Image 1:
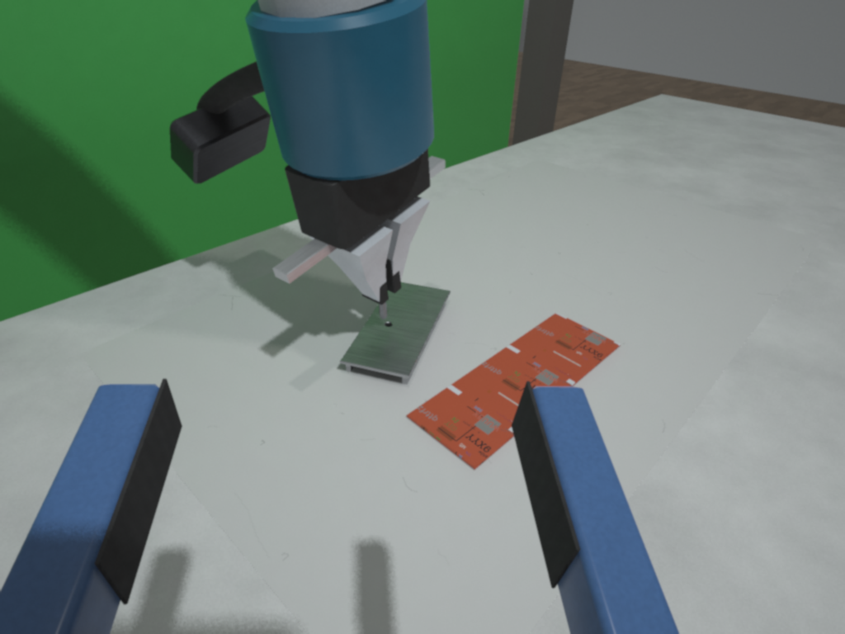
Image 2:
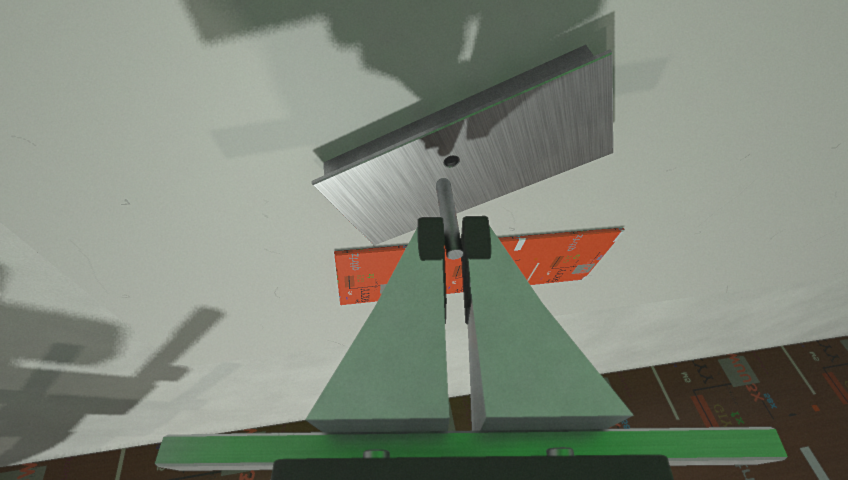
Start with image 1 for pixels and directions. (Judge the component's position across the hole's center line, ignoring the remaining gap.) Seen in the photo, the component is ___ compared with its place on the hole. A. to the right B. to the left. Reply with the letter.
B

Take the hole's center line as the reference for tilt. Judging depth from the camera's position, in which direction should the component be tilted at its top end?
Away from the camera's position

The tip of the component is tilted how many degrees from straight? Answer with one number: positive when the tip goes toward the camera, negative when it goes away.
-3.4°

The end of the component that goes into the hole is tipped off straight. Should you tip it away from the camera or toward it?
toward

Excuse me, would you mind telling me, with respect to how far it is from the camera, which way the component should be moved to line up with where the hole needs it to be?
Farther from the camera
